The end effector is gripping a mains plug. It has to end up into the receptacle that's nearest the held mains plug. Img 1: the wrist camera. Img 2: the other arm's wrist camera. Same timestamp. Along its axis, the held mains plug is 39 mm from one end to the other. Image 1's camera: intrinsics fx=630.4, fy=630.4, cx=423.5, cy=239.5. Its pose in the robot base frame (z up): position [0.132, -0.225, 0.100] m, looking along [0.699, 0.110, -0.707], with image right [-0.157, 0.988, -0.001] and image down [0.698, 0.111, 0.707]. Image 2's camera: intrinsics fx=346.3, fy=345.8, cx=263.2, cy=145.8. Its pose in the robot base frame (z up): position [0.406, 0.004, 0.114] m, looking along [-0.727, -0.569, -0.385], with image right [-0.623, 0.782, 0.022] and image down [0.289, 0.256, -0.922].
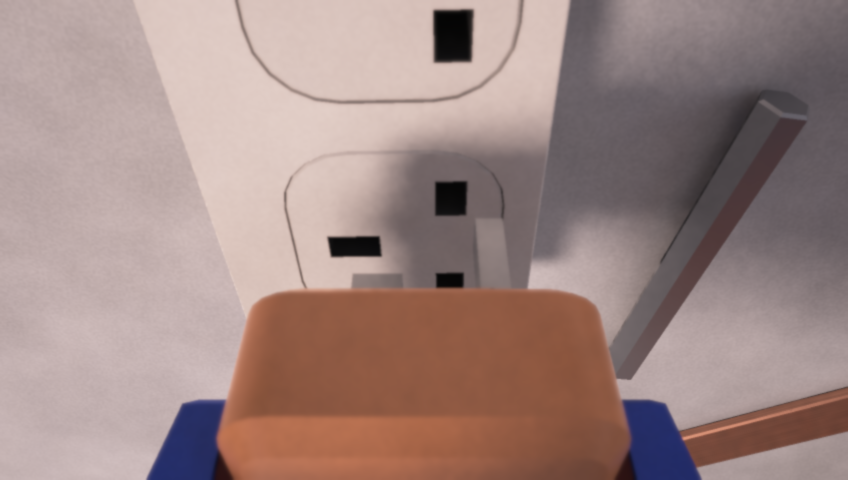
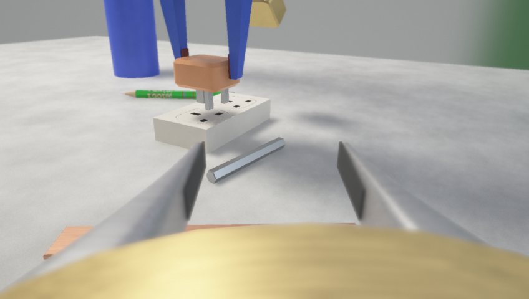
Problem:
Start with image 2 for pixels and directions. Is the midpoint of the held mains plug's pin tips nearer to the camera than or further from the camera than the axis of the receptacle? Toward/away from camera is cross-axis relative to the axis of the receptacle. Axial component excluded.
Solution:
nearer
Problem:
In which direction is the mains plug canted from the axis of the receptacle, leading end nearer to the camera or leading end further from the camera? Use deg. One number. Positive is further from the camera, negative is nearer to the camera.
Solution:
0.0
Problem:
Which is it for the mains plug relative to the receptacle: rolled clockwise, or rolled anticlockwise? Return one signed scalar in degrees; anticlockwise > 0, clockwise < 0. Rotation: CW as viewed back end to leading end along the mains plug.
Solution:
-1.2
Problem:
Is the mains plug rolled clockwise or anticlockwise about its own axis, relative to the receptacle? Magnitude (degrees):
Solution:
clockwise, 1.2 degrees
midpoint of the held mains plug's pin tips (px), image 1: [424, 279]
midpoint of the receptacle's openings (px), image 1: [396, 246]
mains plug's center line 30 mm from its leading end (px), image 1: [423, 452]
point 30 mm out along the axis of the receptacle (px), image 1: [390, 394]
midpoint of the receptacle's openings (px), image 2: [202, 115]
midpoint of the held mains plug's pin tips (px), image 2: [208, 104]
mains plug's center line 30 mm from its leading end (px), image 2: [207, 69]
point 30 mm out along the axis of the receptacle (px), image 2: [200, 81]
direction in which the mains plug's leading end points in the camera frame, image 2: [-0.02, 0.92, 0.39]
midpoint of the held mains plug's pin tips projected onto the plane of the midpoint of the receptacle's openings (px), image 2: [208, 115]
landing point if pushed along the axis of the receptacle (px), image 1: [424, 235]
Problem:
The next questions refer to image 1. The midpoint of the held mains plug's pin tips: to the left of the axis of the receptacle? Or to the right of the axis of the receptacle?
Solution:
right
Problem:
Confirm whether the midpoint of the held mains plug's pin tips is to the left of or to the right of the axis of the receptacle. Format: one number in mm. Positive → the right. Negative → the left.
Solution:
4.8
